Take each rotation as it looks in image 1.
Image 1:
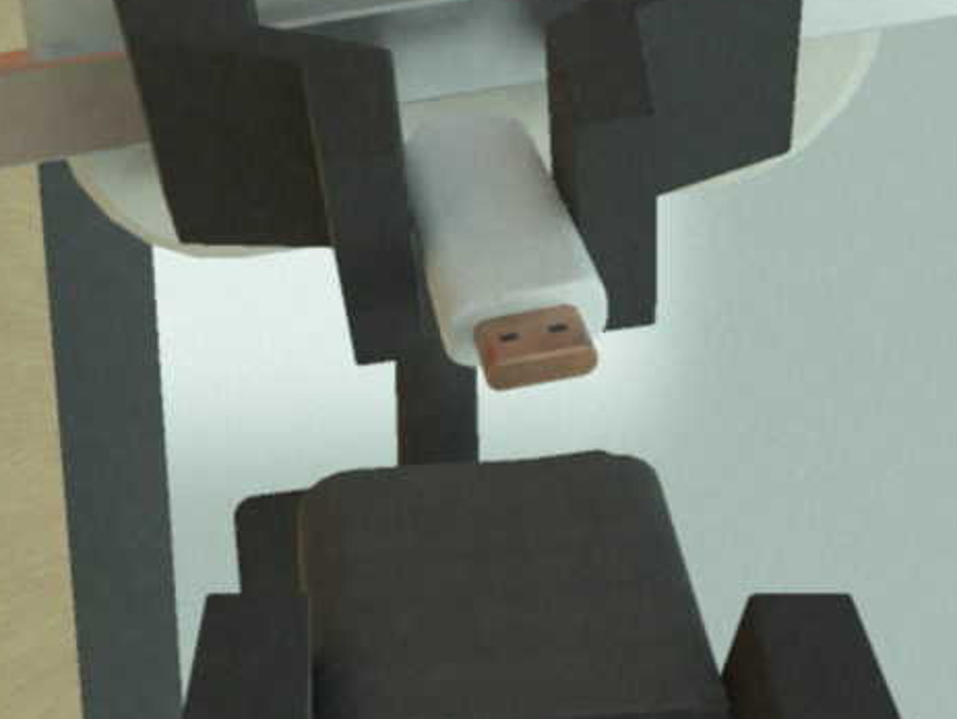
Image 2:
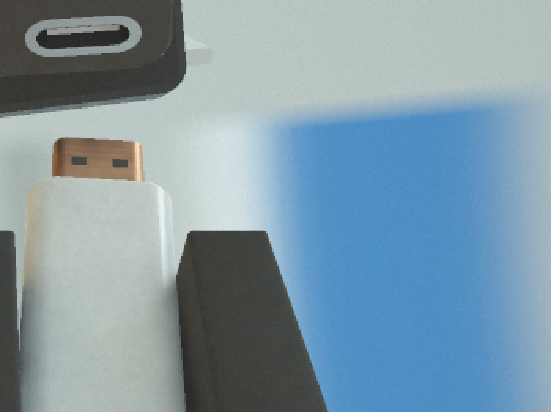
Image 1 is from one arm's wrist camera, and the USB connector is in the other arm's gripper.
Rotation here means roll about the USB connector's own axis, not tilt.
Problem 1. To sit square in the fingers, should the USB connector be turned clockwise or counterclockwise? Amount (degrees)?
0.7° clockwise
